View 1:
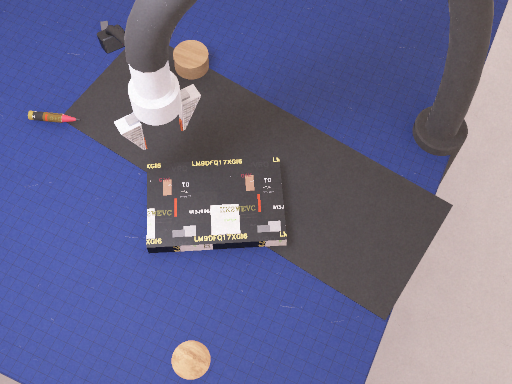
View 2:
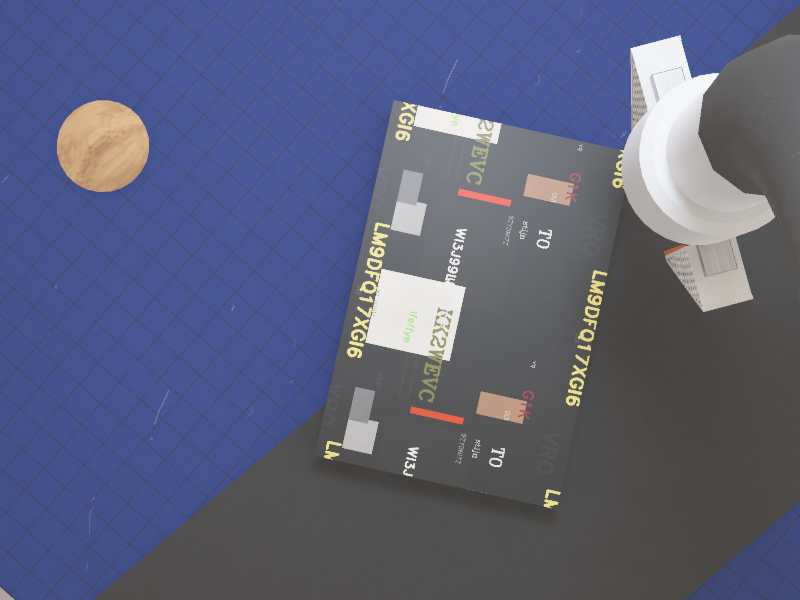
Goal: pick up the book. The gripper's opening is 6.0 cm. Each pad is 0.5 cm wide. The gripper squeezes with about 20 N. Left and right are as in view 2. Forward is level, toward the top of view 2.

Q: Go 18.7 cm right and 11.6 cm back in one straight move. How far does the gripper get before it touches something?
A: All the way
